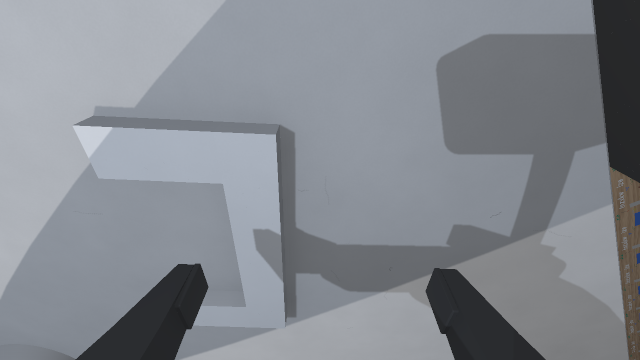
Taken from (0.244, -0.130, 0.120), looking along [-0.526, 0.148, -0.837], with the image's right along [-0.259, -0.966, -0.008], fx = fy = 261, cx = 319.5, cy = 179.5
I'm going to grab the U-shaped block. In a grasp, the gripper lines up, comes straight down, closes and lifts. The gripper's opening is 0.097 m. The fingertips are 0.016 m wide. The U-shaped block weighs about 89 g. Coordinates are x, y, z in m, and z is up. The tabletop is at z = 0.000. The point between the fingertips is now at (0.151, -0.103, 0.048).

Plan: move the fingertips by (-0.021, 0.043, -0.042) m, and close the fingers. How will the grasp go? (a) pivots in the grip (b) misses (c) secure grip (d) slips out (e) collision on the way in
c
